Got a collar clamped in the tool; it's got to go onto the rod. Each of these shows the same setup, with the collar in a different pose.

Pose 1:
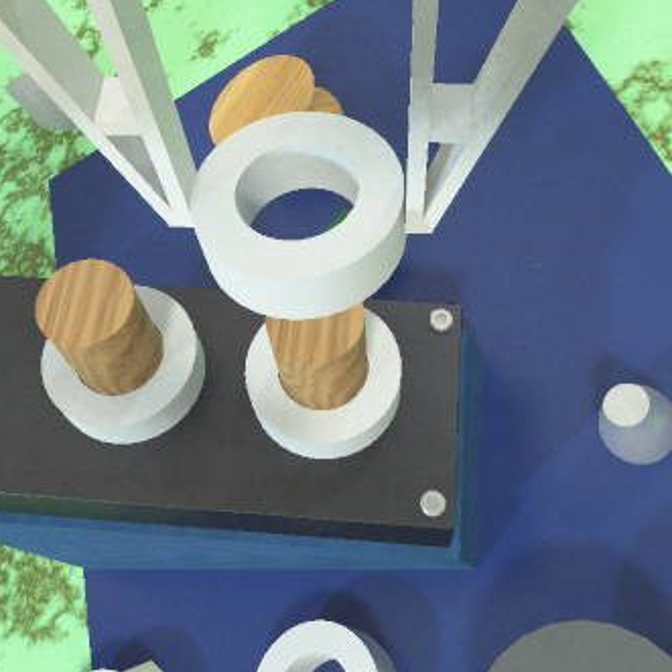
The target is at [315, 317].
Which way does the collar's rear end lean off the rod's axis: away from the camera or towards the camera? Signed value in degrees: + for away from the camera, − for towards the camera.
6
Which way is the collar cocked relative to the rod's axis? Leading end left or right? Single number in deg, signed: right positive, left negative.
2
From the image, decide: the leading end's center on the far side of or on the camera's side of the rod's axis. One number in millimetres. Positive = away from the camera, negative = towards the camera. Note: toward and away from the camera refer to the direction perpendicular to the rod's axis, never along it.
3.7

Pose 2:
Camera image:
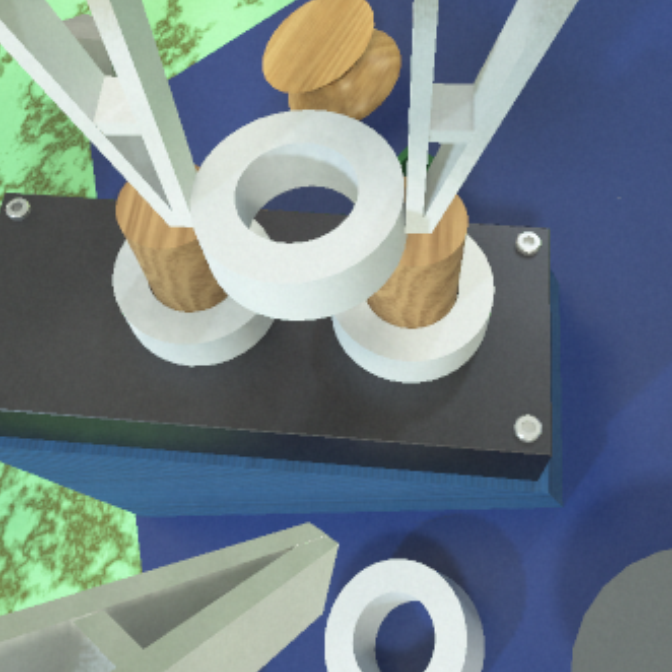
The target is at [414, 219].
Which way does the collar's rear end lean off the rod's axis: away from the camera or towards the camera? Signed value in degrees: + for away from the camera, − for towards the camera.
4
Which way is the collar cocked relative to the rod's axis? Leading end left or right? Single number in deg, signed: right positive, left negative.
3
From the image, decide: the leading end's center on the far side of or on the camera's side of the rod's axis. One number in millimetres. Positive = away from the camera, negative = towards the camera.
-7.5

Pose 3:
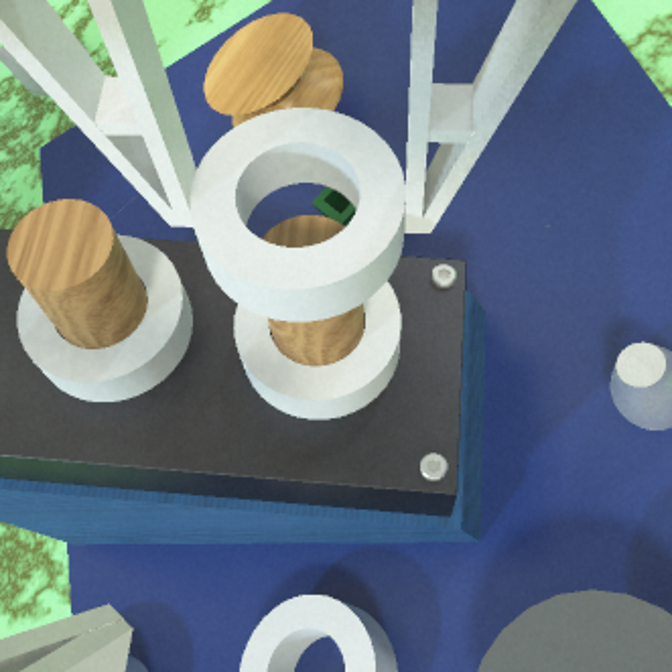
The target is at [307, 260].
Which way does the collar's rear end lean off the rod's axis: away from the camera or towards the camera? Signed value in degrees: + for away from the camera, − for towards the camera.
0
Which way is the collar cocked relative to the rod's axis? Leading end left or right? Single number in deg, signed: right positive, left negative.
0
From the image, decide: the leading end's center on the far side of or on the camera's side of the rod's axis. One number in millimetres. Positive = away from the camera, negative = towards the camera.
0.3

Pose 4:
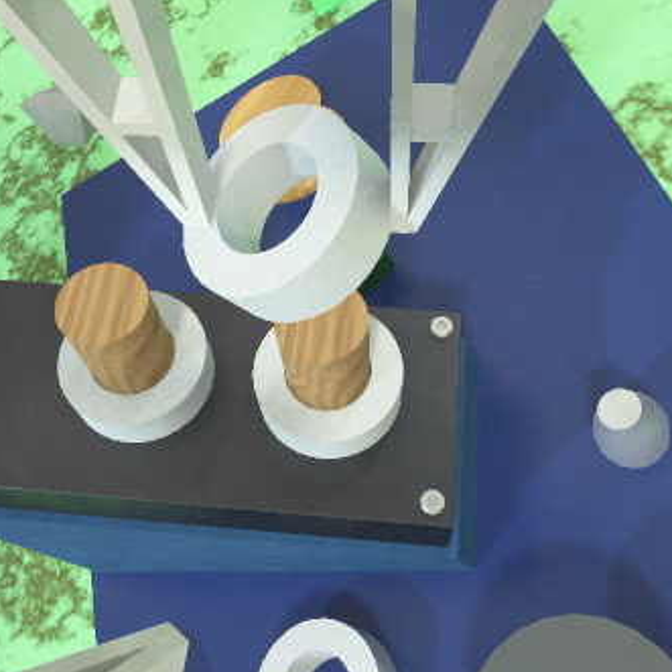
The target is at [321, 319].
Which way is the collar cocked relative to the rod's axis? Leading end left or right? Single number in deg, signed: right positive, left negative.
30
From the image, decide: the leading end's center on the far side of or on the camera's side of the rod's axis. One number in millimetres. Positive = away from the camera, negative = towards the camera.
0.0

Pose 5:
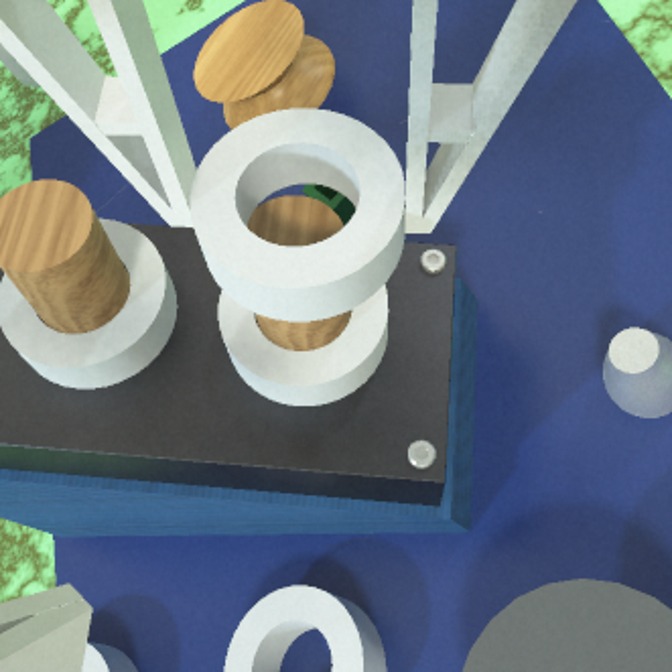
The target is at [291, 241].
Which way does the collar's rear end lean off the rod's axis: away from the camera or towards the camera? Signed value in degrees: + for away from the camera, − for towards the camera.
1
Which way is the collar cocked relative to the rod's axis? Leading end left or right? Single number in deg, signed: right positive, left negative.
0
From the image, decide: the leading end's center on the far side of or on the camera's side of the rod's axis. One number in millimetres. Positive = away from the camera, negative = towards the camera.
-1.6

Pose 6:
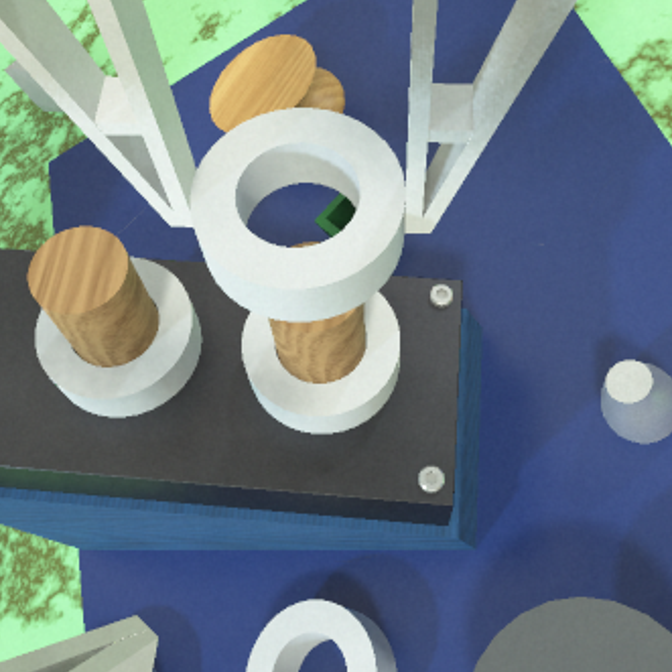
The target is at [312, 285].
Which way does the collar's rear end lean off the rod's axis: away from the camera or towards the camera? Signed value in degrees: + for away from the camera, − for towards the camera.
0
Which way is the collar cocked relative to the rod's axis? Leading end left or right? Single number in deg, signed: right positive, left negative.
0
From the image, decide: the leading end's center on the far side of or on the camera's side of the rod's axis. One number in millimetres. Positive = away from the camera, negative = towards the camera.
0.0

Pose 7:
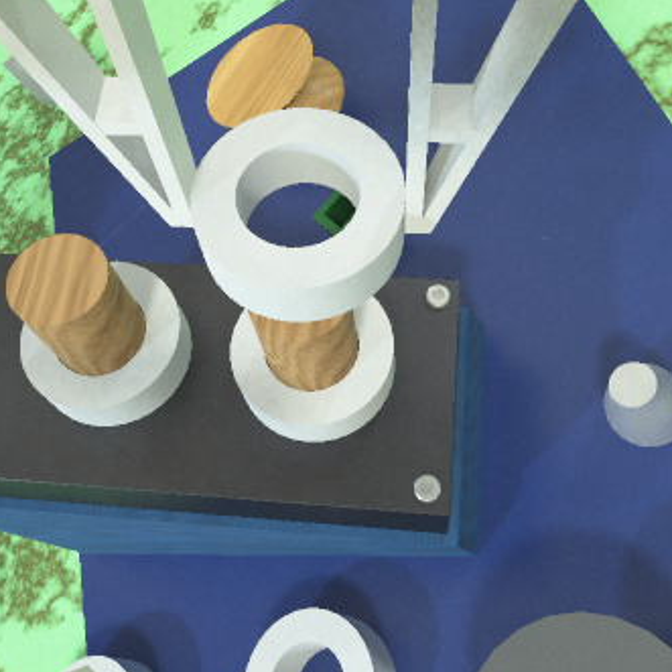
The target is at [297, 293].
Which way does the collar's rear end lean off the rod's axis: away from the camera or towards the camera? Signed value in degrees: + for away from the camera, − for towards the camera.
1
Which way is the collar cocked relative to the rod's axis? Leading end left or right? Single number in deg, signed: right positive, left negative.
-2
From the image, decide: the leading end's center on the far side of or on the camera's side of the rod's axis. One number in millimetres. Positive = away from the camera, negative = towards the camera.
4.0

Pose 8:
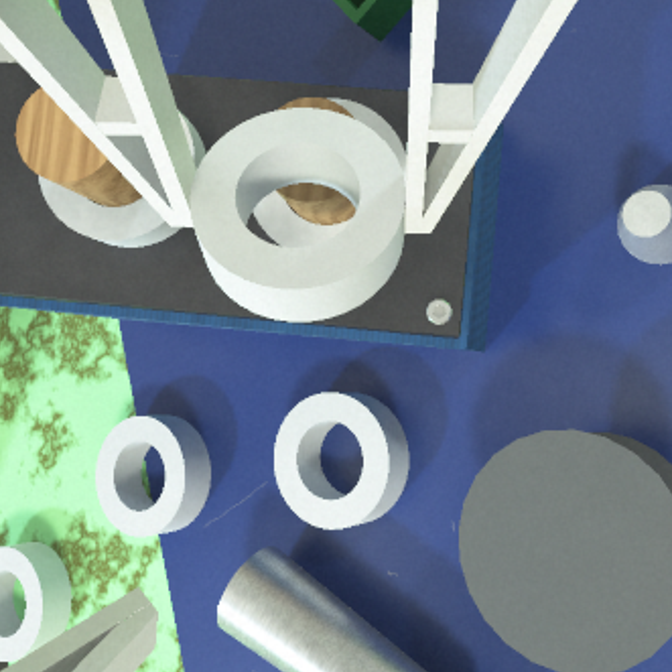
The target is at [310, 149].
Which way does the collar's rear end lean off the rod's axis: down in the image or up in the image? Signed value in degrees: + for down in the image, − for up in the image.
-23
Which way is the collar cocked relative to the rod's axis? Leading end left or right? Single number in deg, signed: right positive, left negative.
-3
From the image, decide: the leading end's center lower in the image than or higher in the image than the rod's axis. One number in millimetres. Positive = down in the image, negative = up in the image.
17.6
